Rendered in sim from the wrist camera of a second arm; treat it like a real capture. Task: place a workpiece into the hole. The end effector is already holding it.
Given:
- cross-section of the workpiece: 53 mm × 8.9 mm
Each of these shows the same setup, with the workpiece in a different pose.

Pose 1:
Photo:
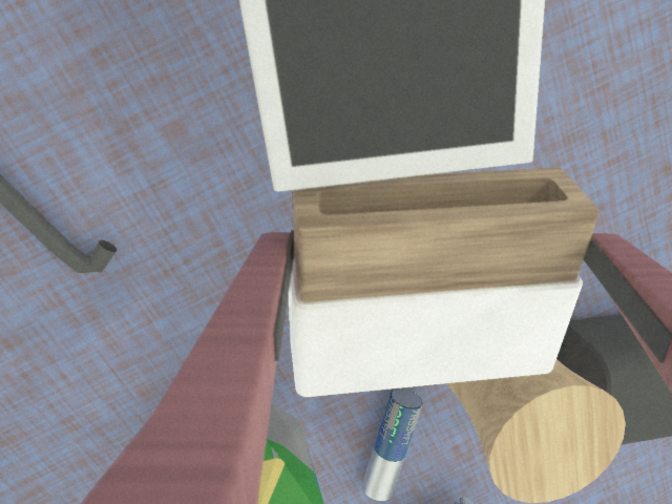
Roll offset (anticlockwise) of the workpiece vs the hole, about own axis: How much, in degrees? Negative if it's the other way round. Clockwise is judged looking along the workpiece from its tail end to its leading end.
-6
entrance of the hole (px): (442, 195)

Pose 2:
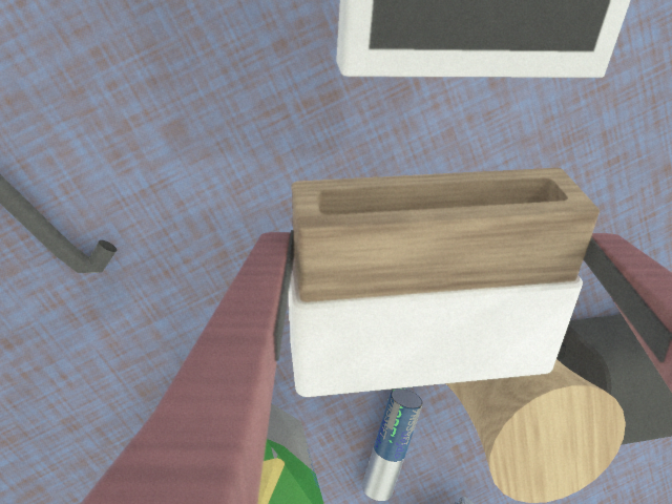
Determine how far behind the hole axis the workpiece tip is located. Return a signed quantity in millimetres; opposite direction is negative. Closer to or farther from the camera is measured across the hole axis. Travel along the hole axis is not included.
6.7
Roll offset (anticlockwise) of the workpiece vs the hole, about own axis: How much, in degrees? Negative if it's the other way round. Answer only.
0
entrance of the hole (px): (442, 195)

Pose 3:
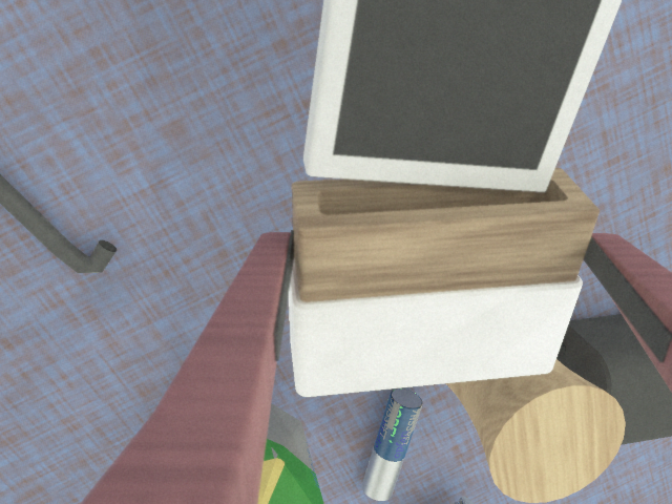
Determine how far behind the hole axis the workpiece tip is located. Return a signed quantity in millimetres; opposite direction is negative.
1.7
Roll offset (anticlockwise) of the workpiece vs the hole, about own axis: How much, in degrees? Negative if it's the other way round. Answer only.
0
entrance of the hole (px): (442, 195)

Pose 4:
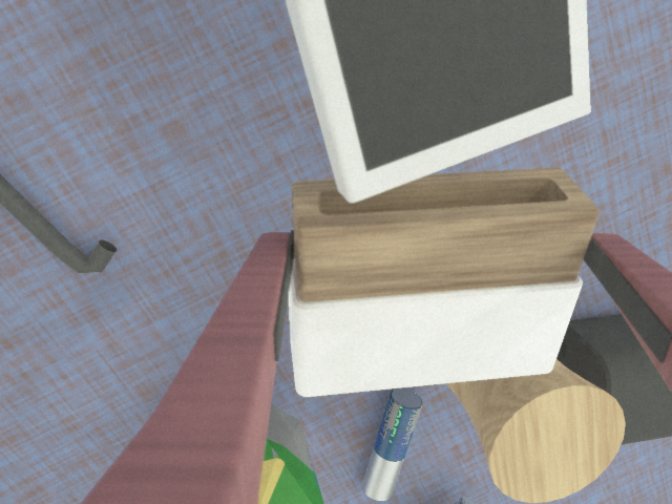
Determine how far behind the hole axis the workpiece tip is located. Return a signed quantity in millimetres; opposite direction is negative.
-1.4
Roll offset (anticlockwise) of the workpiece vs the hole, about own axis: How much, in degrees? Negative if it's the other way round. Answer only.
11
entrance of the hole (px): (442, 195)

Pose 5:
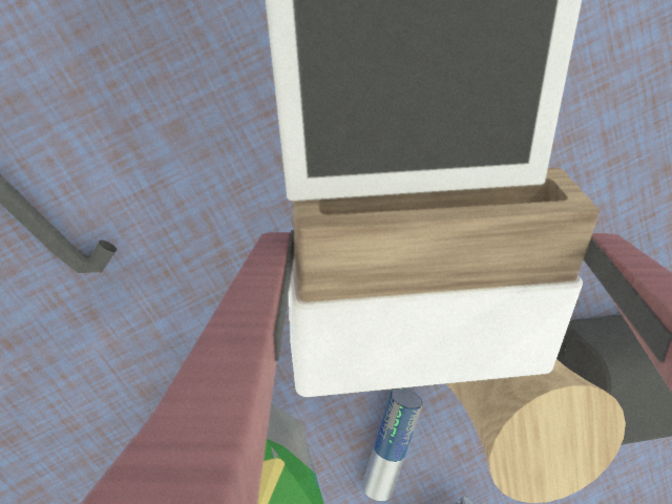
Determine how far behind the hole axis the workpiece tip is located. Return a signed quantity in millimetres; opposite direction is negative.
-2.4
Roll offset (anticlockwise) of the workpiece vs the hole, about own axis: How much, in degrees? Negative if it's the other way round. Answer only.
-5
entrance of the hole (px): (442, 195)

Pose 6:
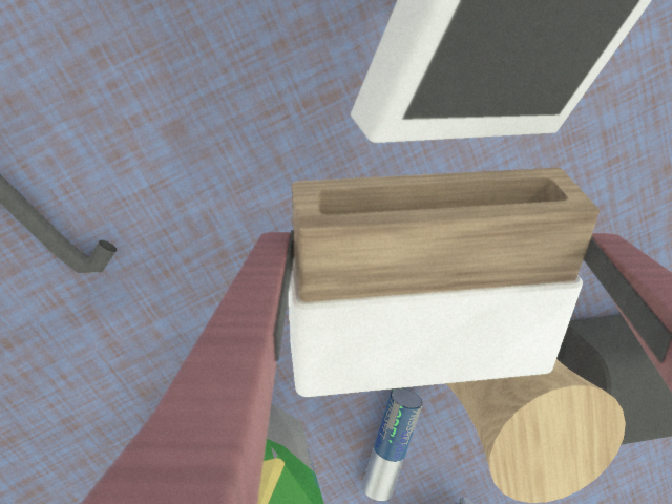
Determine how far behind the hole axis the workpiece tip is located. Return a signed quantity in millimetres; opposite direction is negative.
4.9
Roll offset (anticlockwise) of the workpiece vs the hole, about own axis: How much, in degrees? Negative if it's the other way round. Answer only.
22
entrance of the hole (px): (442, 195)

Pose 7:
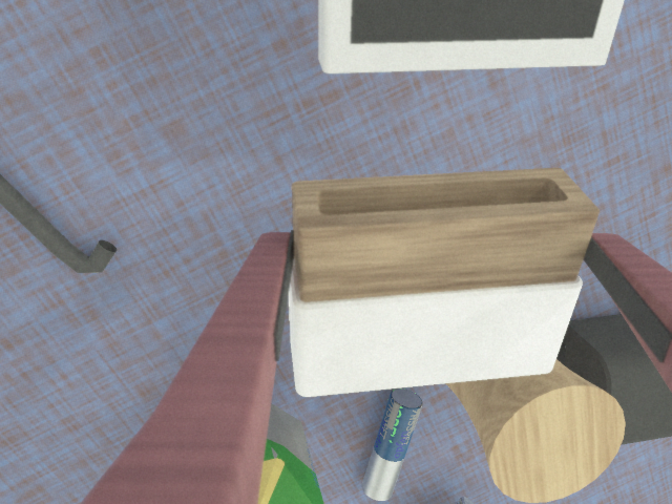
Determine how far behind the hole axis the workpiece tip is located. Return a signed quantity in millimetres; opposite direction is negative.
0.0
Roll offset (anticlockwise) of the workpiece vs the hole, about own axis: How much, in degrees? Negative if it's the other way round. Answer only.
0
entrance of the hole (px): (442, 195)

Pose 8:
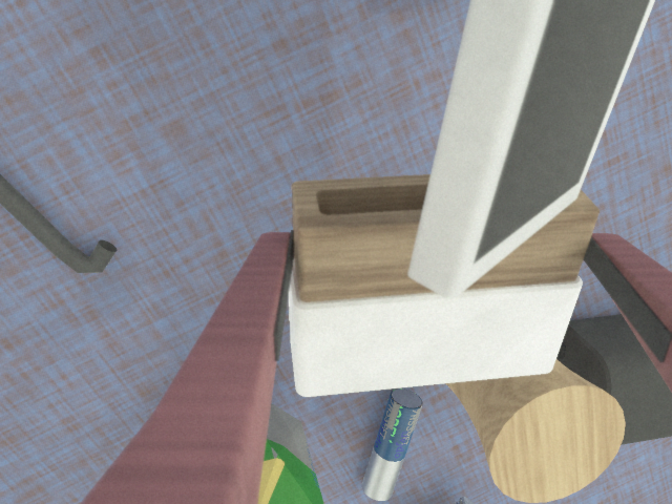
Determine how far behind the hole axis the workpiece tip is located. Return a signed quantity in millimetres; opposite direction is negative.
-13.8
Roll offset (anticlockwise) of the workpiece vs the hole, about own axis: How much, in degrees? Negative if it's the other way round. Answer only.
41
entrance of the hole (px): (442, 195)
